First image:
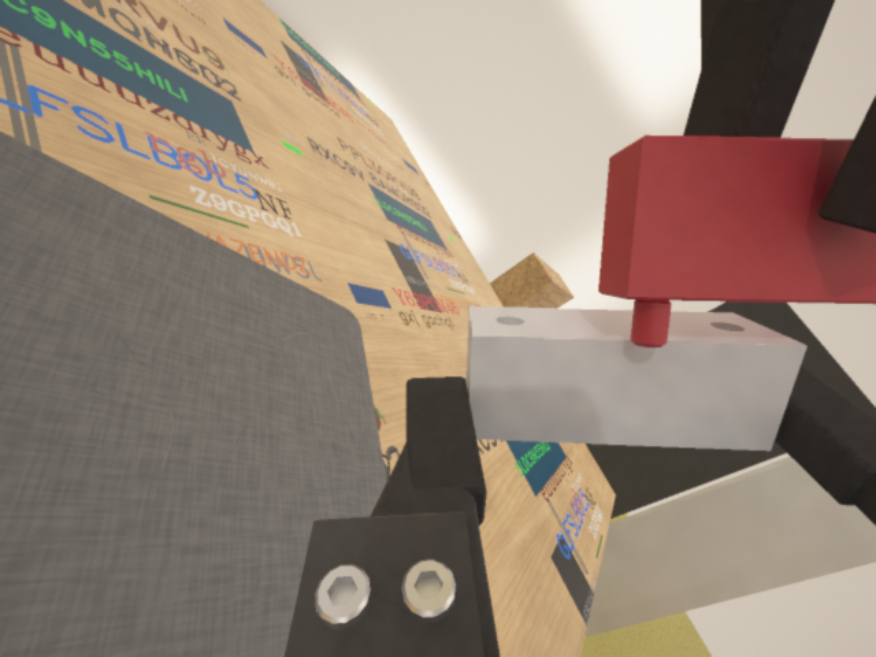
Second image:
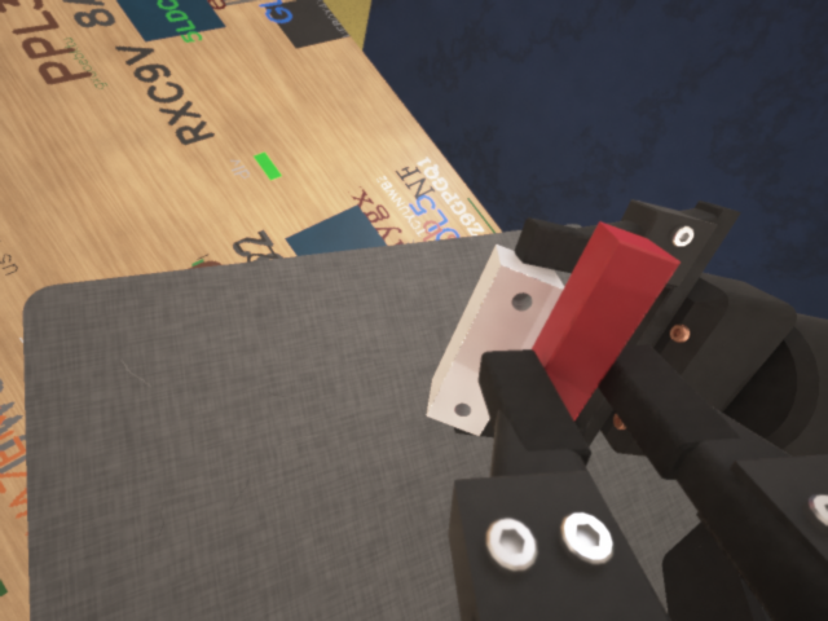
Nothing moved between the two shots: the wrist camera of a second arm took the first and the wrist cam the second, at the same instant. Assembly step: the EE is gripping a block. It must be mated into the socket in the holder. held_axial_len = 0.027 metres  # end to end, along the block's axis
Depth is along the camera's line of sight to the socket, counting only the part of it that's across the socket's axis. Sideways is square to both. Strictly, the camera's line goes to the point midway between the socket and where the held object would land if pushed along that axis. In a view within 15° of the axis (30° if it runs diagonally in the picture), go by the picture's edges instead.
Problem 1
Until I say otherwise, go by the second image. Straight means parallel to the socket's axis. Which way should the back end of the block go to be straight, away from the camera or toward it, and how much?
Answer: Away from the camera, 6 degrees.
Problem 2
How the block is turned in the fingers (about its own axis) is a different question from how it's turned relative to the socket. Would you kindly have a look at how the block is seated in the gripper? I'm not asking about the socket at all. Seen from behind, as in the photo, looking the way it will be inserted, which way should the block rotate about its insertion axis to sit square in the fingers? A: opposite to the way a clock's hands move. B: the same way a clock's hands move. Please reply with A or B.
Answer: A
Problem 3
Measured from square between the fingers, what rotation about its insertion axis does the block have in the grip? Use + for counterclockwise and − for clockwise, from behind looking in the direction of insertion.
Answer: -18°
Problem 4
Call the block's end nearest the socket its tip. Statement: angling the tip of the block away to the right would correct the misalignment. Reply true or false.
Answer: false
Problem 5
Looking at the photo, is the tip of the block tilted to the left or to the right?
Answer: To the right.
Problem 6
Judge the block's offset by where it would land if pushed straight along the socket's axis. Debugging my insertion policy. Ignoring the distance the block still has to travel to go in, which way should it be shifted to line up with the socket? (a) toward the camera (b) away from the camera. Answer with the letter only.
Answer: b
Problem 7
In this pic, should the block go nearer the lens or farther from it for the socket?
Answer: Farther
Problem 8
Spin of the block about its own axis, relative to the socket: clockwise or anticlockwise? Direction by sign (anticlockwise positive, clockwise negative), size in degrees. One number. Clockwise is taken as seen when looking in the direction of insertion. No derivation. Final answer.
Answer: +3
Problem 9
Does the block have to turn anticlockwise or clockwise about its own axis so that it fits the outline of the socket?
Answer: clockwise
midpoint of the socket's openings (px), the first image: (617, 323)
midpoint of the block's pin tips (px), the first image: (775, 347)
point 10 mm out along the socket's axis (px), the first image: (627, 266)
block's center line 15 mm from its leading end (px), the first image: (792, 241)
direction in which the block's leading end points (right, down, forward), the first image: [-0.02, 0.99, 0.17]
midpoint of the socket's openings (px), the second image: (490, 360)
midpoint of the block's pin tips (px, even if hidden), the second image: (563, 319)
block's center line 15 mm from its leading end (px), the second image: (567, 346)
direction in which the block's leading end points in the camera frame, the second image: [0.30, -0.35, 0.89]
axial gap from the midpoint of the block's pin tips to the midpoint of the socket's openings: 0.5 mm
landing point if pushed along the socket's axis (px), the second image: (562, 318)
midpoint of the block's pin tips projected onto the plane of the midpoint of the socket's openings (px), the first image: (774, 350)
